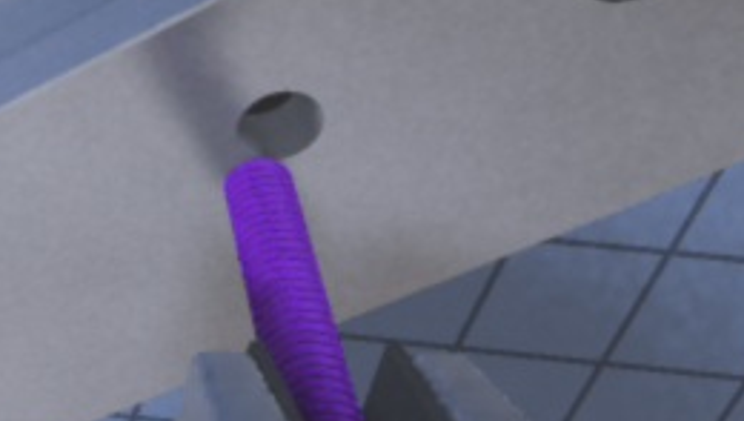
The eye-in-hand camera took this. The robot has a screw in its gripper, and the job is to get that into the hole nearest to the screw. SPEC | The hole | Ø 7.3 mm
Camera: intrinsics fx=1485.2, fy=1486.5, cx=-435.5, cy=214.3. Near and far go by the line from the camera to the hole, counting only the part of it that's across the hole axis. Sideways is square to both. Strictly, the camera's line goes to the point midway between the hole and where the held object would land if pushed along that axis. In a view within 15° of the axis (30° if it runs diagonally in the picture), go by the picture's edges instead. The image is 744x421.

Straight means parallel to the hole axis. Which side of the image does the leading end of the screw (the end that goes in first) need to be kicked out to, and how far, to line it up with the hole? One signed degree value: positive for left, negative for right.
5°

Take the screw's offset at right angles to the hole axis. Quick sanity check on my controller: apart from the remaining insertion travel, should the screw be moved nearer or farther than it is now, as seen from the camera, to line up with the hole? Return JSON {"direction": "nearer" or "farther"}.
{"direction": "nearer"}

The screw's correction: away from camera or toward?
Toward the camera.

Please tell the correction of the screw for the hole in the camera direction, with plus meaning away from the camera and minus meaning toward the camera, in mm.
-5 mm

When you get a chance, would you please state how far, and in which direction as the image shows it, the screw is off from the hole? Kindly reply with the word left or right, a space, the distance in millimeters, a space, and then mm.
left 4 mm

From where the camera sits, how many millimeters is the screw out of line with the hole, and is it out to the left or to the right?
4 mm, to the left
